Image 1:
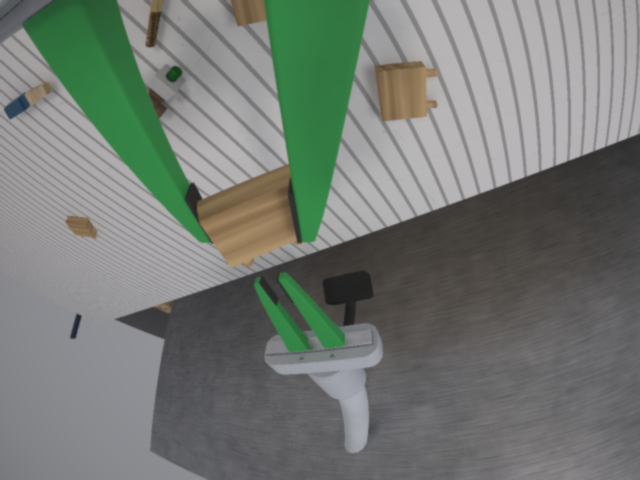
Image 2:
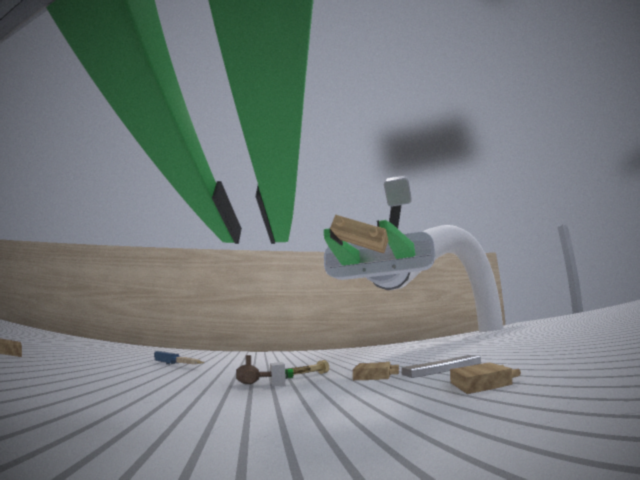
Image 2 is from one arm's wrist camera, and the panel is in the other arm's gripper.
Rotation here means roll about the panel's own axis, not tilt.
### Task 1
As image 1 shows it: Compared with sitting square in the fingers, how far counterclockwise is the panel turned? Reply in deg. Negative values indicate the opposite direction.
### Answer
24
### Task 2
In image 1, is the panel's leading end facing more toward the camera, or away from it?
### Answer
away
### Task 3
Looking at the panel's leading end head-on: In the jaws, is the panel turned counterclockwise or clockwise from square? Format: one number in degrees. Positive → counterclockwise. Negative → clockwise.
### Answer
-24
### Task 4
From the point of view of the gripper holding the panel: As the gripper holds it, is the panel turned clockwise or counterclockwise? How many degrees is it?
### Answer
counterclockwise, 24°
